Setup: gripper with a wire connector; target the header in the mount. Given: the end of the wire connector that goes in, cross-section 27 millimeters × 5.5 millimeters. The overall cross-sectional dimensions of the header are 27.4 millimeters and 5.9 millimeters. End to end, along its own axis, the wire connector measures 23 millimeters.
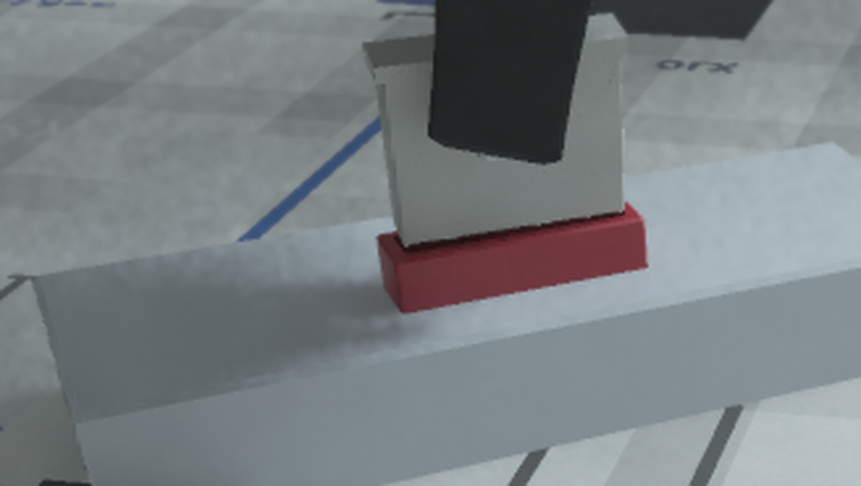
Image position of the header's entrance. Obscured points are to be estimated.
(511, 225)

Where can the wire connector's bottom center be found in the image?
(511, 217)

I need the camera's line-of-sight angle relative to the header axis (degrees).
68 degrees

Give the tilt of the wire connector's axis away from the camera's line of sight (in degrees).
58 degrees

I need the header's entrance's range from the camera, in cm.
23.0 cm

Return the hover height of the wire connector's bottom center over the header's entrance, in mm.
1.1 mm

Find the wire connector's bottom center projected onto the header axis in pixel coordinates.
(510, 217)

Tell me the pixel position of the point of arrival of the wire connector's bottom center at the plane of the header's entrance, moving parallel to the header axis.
(512, 225)

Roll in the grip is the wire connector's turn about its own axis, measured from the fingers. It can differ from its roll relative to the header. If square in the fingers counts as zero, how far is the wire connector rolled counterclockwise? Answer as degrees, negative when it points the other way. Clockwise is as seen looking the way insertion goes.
17

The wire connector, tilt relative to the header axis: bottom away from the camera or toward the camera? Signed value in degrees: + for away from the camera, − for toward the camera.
10

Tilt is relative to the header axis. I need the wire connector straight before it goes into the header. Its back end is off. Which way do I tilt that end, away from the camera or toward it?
Away from the camera.

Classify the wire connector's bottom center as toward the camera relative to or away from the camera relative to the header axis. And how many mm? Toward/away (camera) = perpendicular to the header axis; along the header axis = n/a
Toward, 0.1 mm

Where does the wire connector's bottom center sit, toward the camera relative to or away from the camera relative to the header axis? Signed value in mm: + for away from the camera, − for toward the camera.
-0.1

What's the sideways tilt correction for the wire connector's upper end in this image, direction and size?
Left, 2°

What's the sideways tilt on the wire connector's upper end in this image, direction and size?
Right, 2°

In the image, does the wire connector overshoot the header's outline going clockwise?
Yes.

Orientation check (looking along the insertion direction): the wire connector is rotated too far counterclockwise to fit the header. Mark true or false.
False
